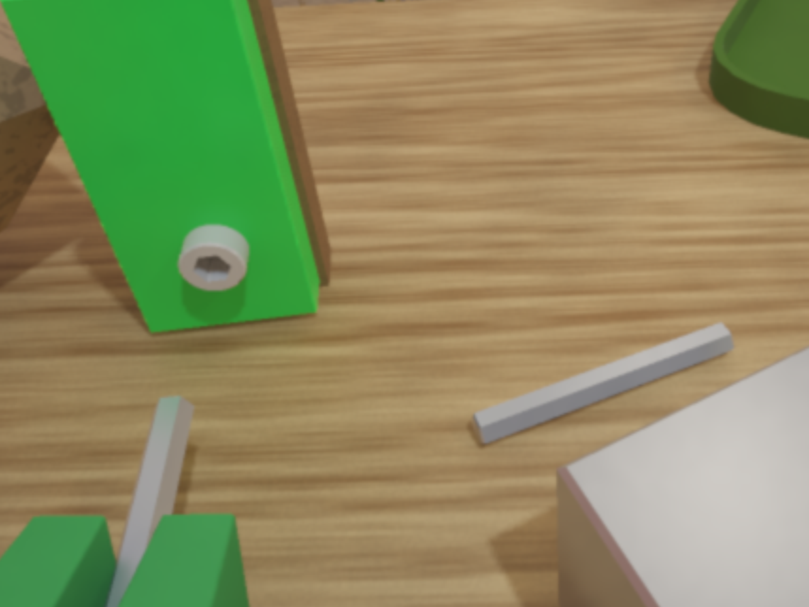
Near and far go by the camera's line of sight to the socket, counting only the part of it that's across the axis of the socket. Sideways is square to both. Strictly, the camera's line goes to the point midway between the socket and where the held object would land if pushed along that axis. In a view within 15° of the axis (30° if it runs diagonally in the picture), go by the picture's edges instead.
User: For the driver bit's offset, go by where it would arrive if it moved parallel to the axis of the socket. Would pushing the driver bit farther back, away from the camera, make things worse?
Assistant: Yes
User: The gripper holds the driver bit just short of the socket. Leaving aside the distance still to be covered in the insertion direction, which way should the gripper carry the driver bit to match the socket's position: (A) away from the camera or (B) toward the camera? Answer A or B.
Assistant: B
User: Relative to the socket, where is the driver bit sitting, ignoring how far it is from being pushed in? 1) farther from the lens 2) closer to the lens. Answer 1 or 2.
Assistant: 1
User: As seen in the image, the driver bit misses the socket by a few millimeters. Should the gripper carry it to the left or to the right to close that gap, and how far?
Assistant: To the right, 1 mm
